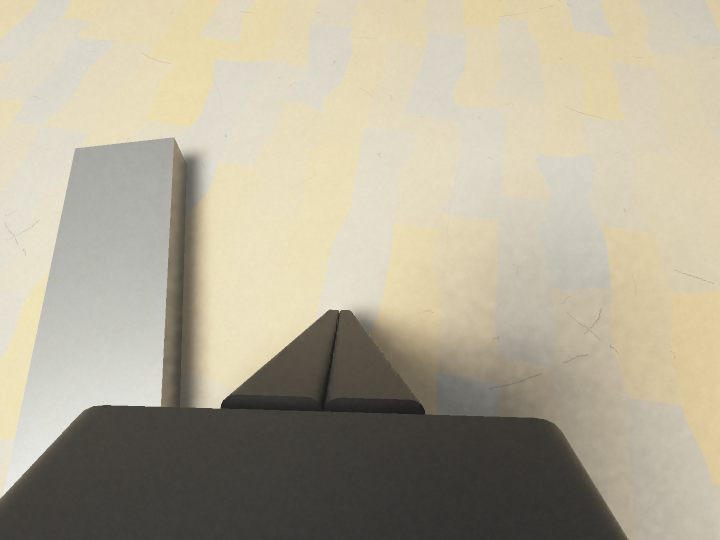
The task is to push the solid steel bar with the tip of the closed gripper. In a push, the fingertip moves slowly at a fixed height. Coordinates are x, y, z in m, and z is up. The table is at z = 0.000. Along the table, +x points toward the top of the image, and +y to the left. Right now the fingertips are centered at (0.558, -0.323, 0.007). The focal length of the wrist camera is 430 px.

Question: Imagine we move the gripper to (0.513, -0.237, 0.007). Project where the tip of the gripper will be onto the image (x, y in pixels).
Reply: (8, 493)

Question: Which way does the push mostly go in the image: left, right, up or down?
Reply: left

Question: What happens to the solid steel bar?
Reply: It slides, and turns clockwise by about 30° (seen from above).
